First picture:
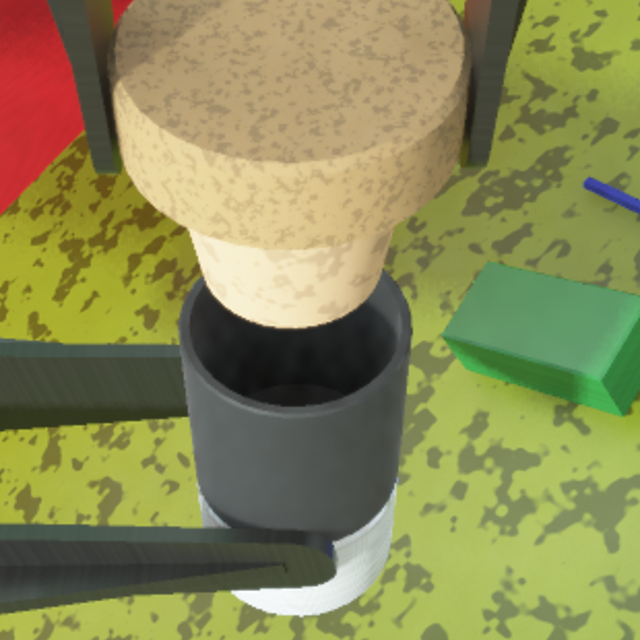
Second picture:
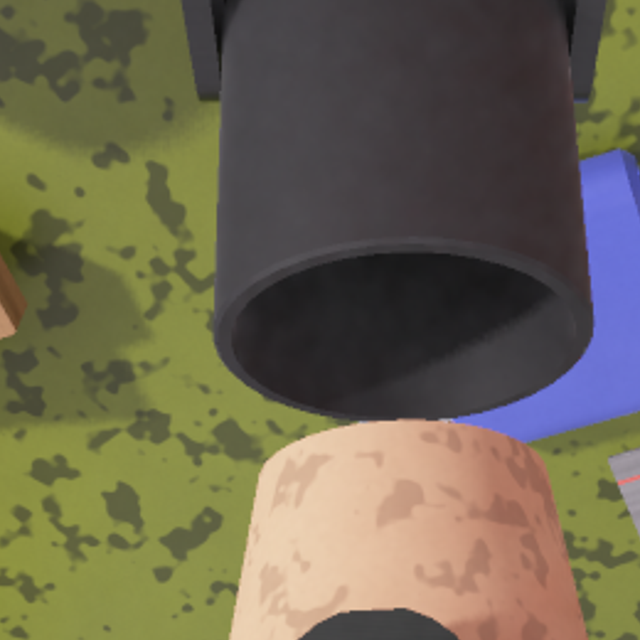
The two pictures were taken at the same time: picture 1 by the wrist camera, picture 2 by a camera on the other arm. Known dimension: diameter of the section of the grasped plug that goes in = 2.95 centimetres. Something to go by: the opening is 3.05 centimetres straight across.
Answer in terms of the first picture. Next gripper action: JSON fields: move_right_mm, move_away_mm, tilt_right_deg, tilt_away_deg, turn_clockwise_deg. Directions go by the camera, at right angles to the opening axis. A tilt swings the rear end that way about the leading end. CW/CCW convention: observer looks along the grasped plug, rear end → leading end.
{"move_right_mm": 0.3, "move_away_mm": 0.4, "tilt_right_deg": 0, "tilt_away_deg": 0, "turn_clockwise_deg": 0}
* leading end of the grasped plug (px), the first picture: (292, 258)
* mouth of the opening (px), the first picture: (295, 321)
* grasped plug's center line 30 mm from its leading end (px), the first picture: (289, 79)
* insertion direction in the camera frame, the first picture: [0.01, 0.58, 0.81]
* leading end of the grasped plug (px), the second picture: (403, 482)
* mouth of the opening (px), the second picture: (403, 343)
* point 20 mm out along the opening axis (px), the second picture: (410, 555)
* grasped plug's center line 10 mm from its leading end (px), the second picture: (406, 594)
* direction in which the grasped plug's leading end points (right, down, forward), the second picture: [-0.02, -0.89, 0.45]
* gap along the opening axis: 14 mm
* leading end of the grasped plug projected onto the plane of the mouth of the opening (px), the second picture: (399, 341)
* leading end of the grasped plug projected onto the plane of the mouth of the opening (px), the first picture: (293, 323)
